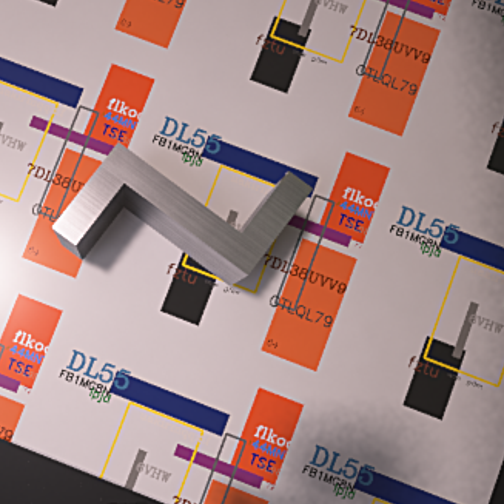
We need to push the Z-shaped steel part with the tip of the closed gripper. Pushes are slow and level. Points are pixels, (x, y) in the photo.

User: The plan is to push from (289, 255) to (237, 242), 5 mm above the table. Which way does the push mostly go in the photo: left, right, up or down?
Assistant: left

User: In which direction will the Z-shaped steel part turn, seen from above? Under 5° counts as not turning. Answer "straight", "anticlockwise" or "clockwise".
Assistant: straight
